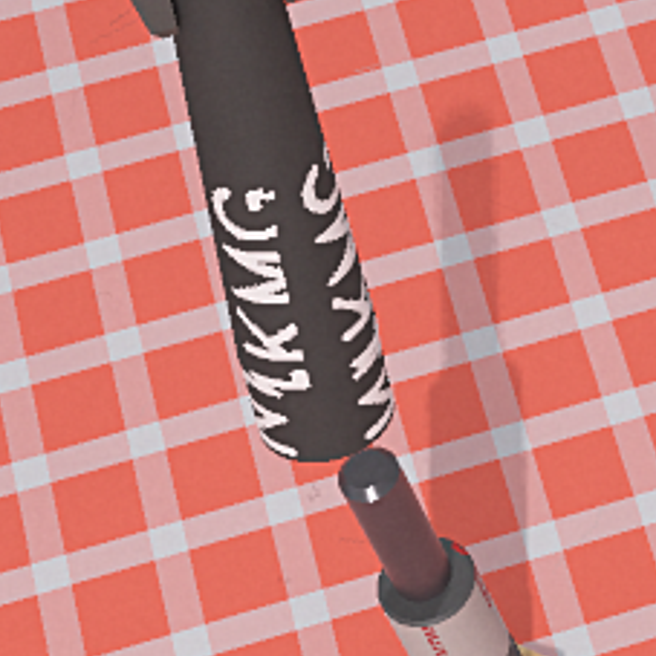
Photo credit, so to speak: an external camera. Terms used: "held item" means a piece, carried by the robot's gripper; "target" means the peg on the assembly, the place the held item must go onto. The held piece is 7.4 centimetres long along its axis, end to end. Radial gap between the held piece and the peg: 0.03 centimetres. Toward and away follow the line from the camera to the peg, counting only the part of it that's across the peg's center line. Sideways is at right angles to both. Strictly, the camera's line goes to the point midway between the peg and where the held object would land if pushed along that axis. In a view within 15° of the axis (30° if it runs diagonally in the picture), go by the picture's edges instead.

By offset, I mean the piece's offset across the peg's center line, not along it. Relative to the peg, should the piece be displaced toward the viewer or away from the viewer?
Away from the viewer
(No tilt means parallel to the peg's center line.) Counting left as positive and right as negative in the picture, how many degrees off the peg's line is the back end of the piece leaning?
-10.7°
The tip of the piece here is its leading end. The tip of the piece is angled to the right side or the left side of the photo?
It is angled to the left side.
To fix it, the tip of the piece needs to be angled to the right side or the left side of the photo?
It needs to be angled to the right side.
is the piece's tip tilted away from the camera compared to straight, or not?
no
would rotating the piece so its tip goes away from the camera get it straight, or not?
yes
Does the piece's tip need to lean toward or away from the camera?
It needs to lean away from the camera.
